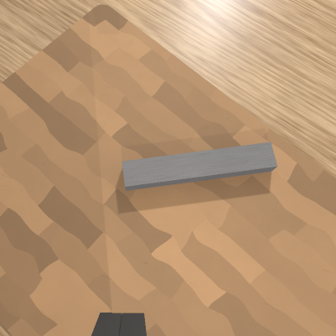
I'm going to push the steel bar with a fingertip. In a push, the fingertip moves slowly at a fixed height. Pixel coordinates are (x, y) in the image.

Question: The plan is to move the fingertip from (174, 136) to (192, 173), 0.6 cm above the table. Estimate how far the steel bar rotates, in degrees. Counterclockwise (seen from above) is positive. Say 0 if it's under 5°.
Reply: 16
